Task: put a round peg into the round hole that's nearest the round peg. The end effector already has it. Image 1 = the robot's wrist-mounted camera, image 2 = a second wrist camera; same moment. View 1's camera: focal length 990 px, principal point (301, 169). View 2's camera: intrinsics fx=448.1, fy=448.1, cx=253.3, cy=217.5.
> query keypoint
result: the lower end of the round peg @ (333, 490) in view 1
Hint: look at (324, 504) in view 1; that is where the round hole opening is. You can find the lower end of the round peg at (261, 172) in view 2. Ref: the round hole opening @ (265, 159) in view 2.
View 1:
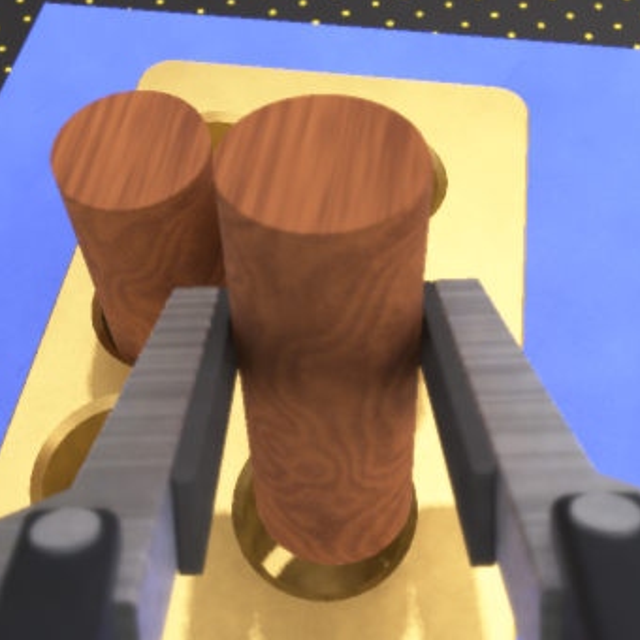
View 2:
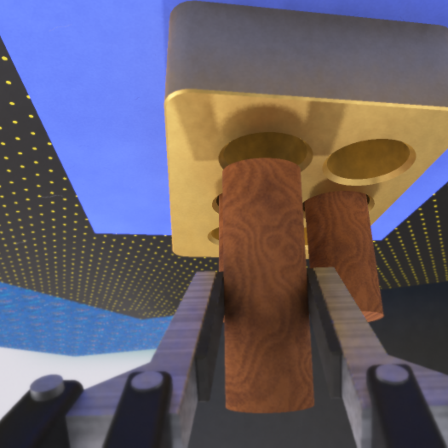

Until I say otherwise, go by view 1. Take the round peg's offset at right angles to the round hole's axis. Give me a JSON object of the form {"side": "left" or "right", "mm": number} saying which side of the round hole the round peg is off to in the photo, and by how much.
{"side": "right", "mm": 1}

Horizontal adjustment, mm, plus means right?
-1 mm

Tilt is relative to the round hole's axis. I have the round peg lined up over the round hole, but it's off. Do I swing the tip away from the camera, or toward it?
Away from the camera.

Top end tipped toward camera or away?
away

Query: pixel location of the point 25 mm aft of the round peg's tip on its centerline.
(329, 379)

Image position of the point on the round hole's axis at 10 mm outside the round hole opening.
(322, 475)

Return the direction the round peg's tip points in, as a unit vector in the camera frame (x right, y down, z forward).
[0.04, 0.76, 0.65]

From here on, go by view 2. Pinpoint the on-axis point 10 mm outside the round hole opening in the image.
(267, 190)

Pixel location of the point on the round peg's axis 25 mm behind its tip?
(264, 261)

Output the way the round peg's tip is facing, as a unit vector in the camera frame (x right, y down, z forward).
[-0.03, -0.97, 0.24]

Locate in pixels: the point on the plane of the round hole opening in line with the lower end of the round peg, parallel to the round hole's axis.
(260, 159)

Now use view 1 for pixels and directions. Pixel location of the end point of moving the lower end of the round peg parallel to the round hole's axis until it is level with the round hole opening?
(333, 502)
